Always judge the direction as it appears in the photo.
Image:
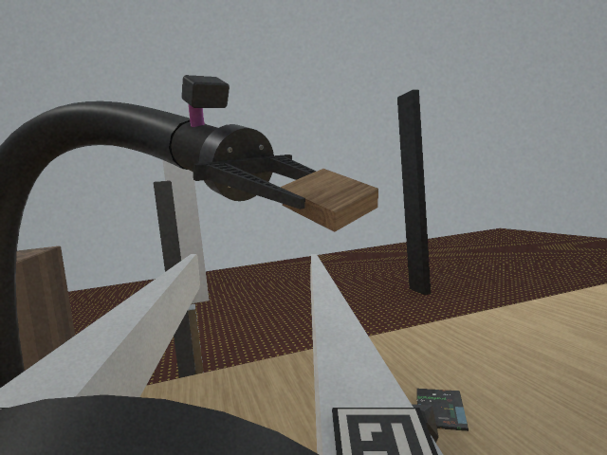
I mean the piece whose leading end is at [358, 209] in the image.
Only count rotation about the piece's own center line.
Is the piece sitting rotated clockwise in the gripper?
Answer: No

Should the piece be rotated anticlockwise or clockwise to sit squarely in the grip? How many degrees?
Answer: Clockwise, 13°

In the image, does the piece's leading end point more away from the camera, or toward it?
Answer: Toward
